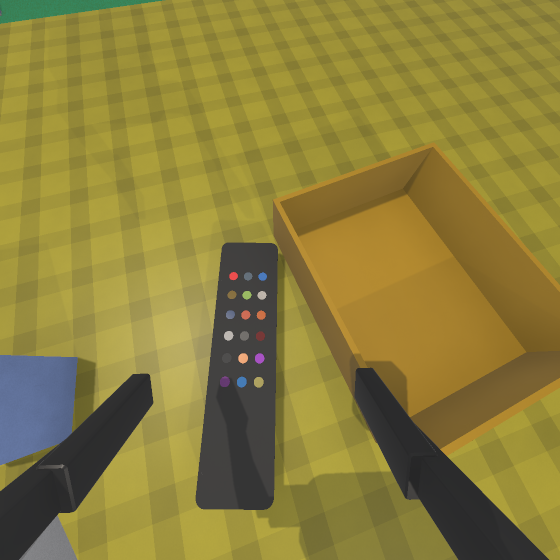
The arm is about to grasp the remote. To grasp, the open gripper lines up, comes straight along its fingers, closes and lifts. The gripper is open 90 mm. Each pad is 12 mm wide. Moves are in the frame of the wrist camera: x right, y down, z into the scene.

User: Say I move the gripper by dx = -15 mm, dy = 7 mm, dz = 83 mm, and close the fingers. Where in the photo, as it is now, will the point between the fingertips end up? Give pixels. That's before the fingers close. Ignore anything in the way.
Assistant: (247, 347)

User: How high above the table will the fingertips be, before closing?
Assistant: 6 mm

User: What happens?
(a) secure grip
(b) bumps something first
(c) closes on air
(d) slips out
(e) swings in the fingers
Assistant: a

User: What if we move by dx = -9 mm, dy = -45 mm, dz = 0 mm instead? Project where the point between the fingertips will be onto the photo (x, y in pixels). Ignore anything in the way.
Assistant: (235, 285)

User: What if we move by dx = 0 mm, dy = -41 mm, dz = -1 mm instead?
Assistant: (254, 294)

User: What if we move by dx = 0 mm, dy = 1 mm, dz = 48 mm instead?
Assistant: (262, 353)

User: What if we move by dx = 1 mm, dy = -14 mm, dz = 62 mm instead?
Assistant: (265, 327)

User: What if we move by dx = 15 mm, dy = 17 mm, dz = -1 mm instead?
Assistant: (288, 425)

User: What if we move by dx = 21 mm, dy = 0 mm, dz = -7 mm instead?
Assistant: (302, 394)

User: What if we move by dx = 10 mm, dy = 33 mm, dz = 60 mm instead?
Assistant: (277, 393)
